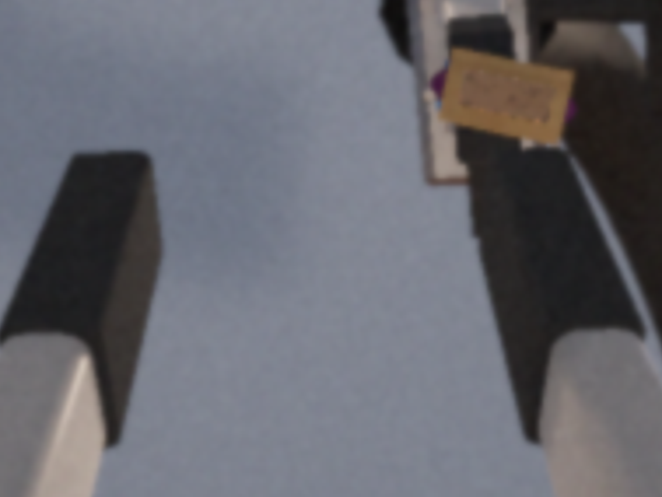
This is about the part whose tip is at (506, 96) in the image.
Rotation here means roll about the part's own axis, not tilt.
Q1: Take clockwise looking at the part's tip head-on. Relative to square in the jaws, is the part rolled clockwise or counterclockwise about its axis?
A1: clockwise
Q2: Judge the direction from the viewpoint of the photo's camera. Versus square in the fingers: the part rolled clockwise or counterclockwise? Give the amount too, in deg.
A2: 16° clockwise
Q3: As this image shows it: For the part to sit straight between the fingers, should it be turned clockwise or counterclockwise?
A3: counterclockwise
